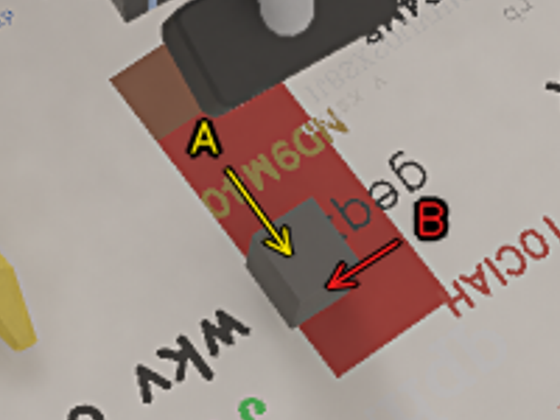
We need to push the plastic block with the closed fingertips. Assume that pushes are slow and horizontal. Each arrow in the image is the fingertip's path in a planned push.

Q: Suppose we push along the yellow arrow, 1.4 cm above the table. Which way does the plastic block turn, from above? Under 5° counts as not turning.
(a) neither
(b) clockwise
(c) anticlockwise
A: a
